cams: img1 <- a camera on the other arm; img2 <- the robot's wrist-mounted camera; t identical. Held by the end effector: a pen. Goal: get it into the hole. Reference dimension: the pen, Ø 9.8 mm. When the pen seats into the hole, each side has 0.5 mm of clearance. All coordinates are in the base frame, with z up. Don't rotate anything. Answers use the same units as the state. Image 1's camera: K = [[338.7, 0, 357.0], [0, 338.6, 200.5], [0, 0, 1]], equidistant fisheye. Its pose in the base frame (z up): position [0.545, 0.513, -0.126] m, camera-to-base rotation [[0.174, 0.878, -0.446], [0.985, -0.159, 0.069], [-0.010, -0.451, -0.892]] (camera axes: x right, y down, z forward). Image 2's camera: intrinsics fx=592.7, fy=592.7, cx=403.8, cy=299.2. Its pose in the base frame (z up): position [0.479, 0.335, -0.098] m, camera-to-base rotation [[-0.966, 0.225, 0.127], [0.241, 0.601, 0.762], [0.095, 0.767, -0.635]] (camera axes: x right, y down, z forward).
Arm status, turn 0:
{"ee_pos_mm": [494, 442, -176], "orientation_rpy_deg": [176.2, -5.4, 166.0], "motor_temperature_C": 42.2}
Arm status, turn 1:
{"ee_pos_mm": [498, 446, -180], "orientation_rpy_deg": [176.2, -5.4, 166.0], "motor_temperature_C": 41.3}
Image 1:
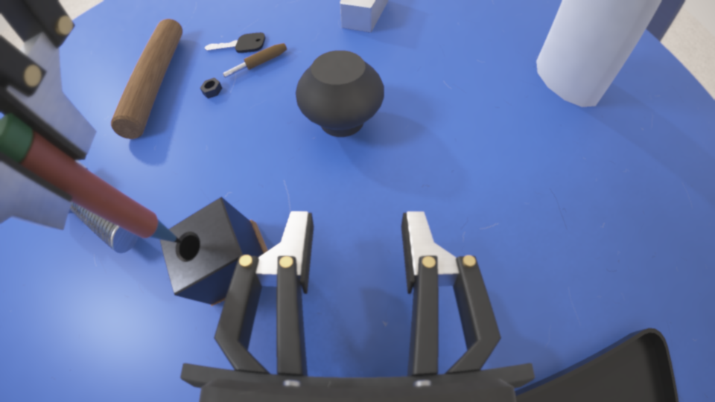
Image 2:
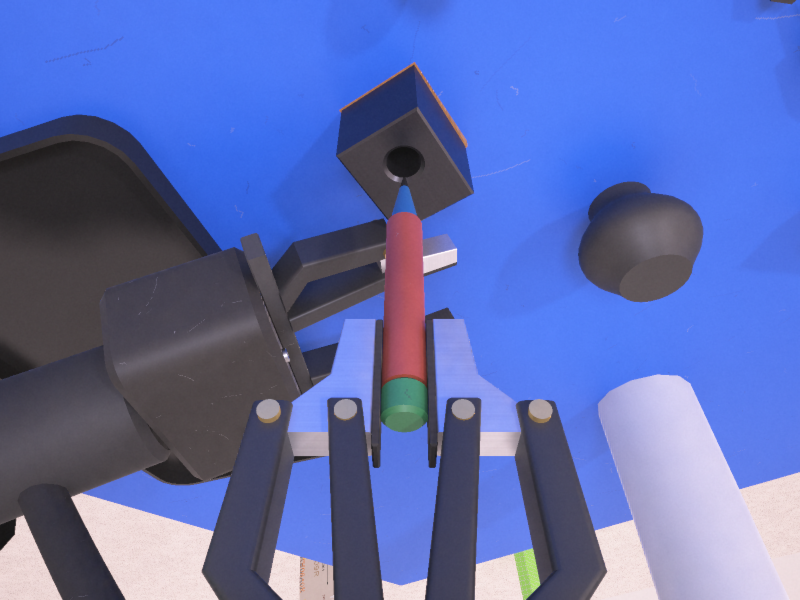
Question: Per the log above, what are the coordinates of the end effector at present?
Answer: [498, 446, -180]
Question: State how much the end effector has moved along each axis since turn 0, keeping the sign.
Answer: [4, 4, -4]
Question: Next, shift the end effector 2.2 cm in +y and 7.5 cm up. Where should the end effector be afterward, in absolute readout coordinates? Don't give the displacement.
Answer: [498, 468, -105]
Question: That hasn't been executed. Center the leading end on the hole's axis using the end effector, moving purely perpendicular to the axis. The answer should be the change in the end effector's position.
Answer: [0, -1, 0]
